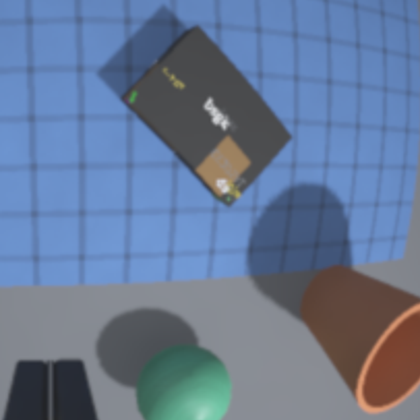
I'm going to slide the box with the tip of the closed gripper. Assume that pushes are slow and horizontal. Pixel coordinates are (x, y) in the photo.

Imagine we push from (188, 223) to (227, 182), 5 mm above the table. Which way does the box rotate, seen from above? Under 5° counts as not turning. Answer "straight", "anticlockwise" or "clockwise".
anticlockwise
